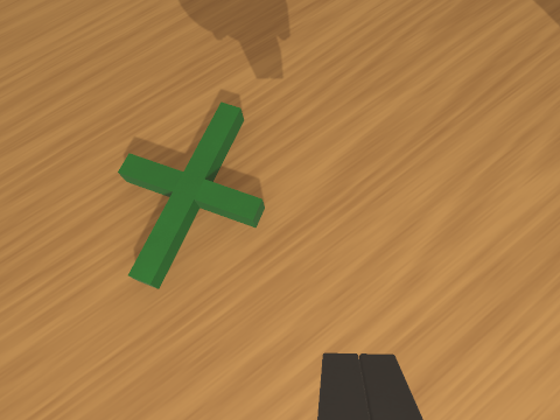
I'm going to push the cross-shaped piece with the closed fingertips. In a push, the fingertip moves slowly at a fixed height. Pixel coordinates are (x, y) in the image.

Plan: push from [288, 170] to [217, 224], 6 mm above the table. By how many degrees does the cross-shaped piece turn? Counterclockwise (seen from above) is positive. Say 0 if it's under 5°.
-36
